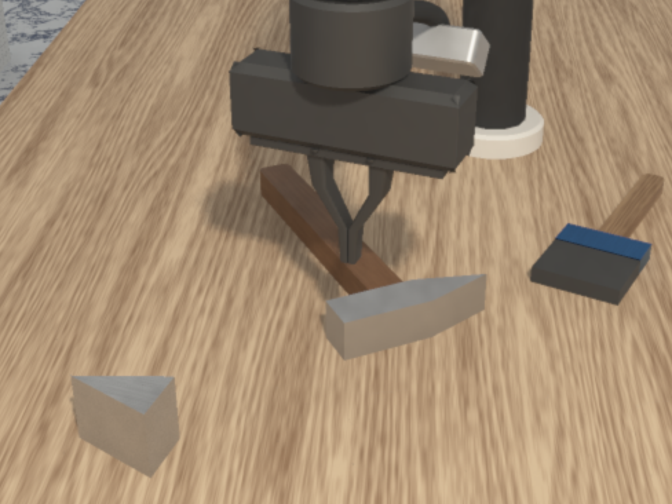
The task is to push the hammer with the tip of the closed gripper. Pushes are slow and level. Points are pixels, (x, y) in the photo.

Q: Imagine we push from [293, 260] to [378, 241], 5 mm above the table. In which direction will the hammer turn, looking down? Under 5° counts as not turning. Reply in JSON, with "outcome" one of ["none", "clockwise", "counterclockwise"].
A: {"outcome": "clockwise"}

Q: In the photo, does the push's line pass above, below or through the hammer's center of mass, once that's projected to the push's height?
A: Above it

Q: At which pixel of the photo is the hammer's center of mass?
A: [388, 304]
